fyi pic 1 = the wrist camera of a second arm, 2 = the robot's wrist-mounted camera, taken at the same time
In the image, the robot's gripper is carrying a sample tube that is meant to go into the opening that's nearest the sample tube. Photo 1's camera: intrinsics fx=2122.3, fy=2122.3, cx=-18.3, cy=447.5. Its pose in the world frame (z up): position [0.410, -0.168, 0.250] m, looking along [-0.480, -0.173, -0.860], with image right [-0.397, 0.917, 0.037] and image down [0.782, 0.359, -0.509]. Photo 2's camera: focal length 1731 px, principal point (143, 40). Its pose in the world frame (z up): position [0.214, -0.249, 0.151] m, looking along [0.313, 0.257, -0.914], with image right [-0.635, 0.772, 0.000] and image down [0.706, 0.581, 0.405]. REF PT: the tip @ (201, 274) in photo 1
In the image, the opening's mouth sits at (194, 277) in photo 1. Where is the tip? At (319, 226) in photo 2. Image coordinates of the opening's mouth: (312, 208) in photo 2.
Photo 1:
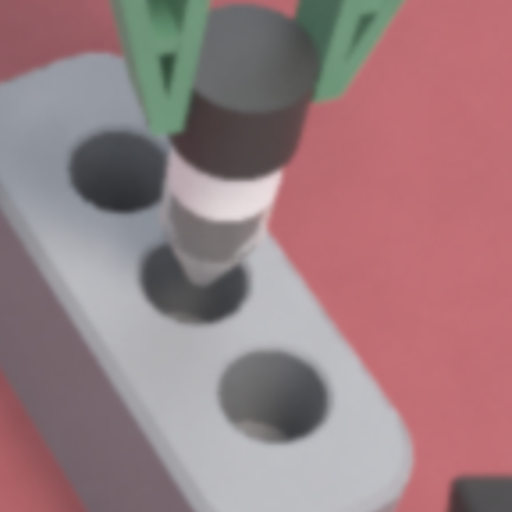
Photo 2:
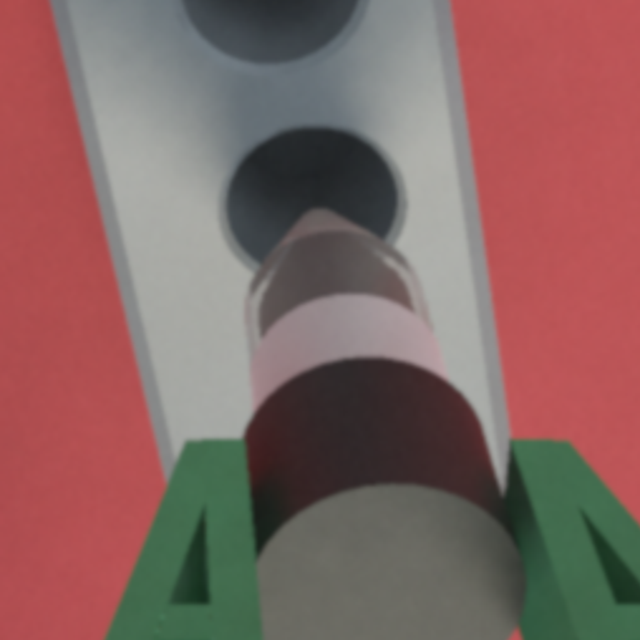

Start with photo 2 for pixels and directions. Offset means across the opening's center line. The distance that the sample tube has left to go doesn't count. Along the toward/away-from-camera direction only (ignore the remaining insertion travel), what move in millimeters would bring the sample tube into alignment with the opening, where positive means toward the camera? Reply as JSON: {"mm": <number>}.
{"mm": 0.9}
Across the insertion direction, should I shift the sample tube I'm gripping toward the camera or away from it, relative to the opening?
I should shift it toward the camera.
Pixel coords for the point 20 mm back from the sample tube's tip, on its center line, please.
(347, 380)
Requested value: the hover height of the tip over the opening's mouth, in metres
0.0015 m
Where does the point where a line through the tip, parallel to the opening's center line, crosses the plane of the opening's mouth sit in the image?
(317, 217)
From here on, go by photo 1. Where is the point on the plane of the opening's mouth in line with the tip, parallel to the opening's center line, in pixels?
(199, 281)
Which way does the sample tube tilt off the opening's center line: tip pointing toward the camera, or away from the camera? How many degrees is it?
0.0°
